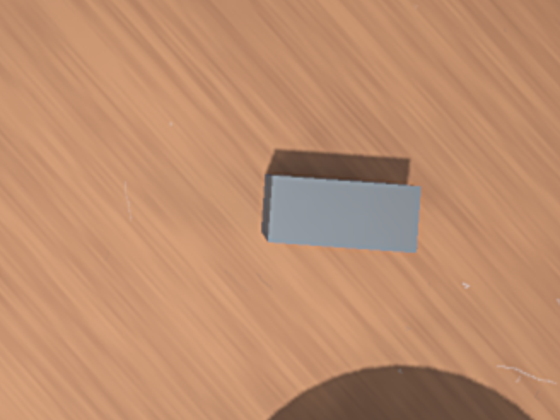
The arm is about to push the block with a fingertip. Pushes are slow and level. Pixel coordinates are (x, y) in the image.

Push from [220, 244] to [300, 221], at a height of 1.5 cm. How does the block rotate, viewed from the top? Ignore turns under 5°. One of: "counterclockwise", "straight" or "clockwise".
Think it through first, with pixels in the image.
In the image, it goes mostly right.
The center of mass is at [335, 210].
The push's line passes through the center of mass.
Pushing right, through the center of mass, slides it with almost no turn.
Answer: straight
